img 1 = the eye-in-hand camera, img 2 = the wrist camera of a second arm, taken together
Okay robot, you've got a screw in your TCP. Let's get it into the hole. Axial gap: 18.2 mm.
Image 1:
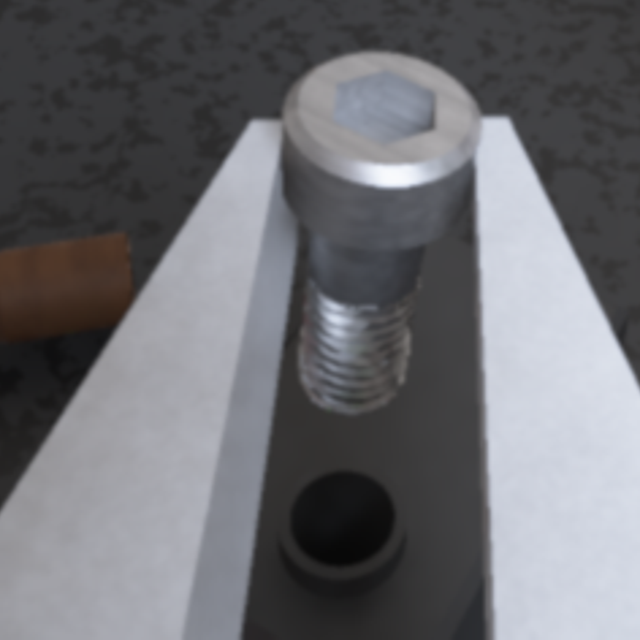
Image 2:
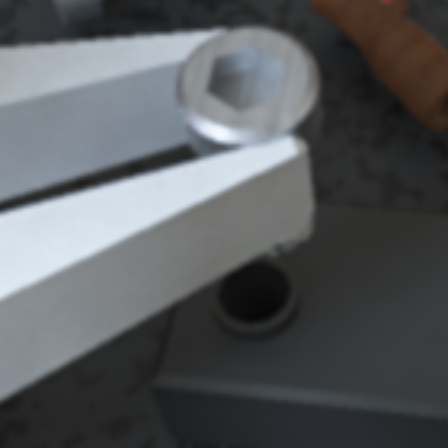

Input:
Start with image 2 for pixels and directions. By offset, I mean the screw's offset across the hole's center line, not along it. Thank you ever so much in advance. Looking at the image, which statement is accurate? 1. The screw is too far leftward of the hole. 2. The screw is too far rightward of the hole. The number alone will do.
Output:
2
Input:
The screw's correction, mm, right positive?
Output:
-6 mm
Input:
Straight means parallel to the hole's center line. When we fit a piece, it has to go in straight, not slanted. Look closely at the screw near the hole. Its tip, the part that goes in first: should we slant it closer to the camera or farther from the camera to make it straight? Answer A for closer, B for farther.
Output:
A
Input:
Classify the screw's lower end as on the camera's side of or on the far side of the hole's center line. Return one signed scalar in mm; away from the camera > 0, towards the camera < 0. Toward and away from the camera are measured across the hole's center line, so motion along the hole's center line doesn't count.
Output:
0
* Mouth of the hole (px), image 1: x=342, y=517
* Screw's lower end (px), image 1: x=350, y=372
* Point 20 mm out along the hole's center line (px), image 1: x=343, y=404
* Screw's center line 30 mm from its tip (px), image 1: x=376, y=174
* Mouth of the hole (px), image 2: x=254, y=292
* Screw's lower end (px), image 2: x=276, y=223
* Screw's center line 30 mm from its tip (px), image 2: x=254, y=115
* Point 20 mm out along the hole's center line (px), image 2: x=240, y=225
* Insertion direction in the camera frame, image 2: [0.00, 0.60, 0.80]
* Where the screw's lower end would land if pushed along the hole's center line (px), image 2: x=287, y=283
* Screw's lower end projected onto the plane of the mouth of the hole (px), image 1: x=349, y=474
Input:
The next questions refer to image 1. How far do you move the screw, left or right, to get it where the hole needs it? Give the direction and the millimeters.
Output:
1 mm left
